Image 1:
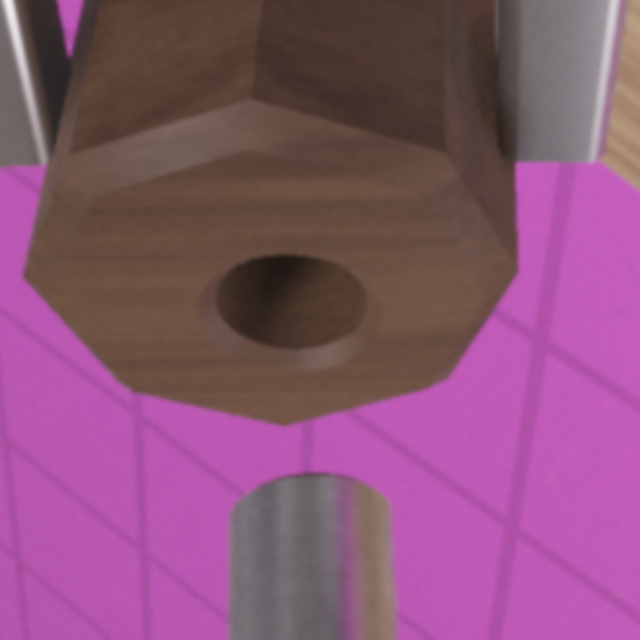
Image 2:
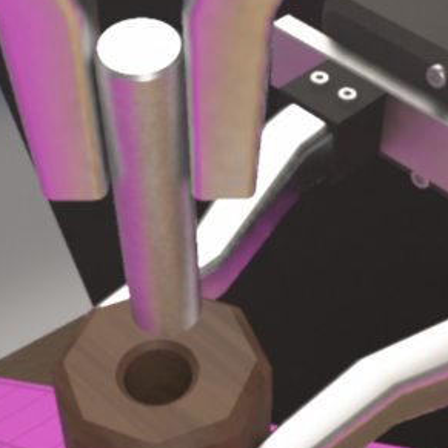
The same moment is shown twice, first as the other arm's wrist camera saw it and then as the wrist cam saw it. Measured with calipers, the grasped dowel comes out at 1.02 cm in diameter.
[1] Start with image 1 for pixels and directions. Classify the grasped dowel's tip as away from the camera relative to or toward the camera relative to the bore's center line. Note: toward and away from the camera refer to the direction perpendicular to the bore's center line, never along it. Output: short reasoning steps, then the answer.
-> Image 1: tip at (310, 509), bore at (290, 314)
Image 2: tip at (166, 308), bore at (157, 372)
Let g be the gap along the axis, d the offset away from image 1's camera, and s the offset to the right in image 1
s ≈ 2.2 mm
In image 1 it looks 11.9 mm out along the axis: 0.79 g + 0.62 d - 0.01 s = 11.9
In image 2 it looks 8.7 mm out along the axis: 0.61 g - 0.41 d - 0.68 s = 8.7
Solving: g = 16.0 mm, d = -1.1 mm
So: toward
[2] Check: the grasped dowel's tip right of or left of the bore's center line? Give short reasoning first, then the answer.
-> Tip at (310, 509), bore at (290, 314)
Gap along the axis ≈ 16.1 mm
Pushed straight in, it lands at (323, 306)
Its miss has a component of 32.4 px right
Scale that way ≈ 14.55 px/mm
Offset = 32.4 / 14.55 = 2.2 mm
So: right
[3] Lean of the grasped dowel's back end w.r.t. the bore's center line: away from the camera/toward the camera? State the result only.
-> away
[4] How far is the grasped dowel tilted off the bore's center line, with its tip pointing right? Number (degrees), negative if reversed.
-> -4
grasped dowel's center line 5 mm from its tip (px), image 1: (312, 583)
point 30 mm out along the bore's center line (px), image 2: (144, 235)
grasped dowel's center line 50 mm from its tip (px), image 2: (139, 49)
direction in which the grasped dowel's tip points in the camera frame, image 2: [-0.02, 0.69, 0.72]
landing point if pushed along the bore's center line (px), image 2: (172, 377)
